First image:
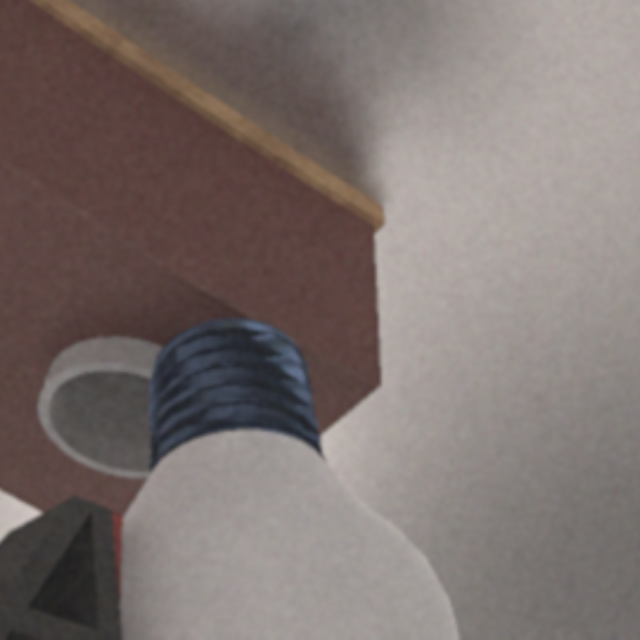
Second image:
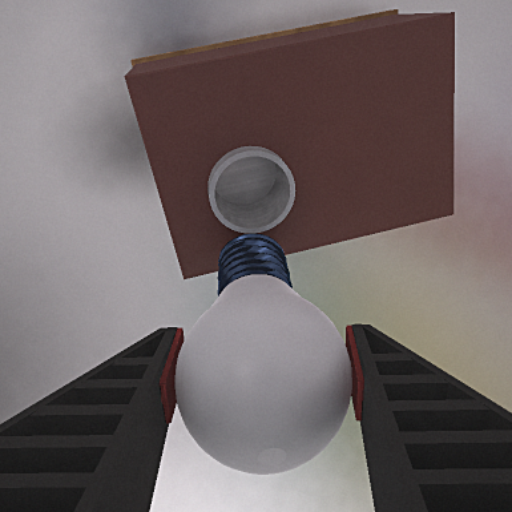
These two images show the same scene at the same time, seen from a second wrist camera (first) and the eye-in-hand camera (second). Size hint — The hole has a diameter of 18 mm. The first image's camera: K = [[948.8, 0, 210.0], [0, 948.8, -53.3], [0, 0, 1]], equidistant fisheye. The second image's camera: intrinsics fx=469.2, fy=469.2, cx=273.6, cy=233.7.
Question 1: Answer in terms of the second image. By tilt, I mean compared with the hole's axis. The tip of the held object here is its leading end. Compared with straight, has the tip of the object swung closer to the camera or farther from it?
closer
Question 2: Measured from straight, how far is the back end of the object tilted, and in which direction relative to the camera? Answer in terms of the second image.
6.0°, away from the camera
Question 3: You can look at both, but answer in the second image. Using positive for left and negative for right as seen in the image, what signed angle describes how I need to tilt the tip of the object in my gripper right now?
7.2°
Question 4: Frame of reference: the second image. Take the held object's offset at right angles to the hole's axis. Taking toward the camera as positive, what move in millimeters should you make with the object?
15.9 mm
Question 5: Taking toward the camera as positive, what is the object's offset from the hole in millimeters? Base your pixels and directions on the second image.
-15.9 mm
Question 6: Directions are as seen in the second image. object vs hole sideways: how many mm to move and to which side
5.9 mm, right
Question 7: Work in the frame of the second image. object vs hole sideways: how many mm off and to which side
5.9 mm, left
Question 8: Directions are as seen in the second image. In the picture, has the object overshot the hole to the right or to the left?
It has overshot to the left.
